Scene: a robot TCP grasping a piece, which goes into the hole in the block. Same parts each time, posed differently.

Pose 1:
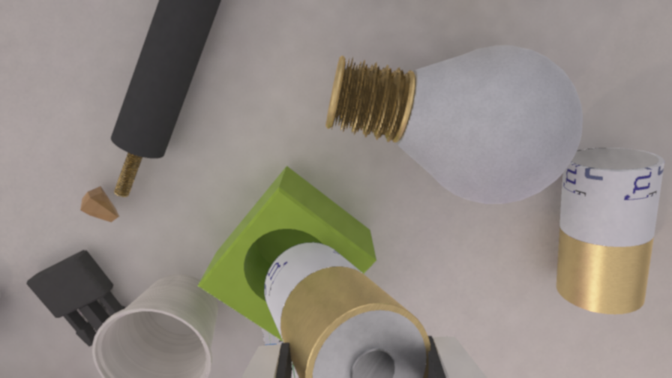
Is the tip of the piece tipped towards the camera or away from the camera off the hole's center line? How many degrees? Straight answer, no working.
14° away

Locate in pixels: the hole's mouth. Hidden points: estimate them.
(288, 269)

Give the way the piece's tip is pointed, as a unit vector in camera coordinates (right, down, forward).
[-0.31, -0.12, 0.94]

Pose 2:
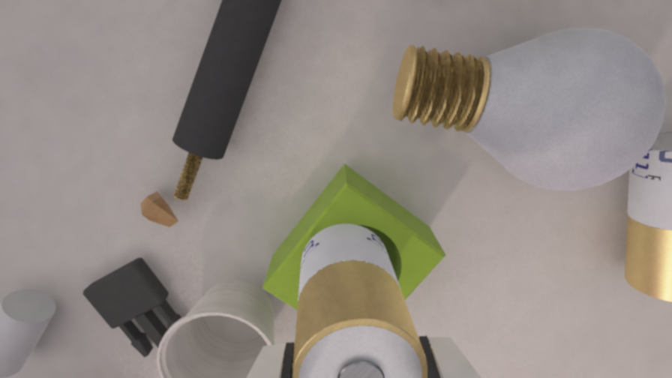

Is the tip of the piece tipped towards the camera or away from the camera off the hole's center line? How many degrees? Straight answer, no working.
0°

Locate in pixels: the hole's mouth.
(355, 267)

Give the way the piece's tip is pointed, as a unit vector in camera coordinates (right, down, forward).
[-0.04, -0.29, 0.96]
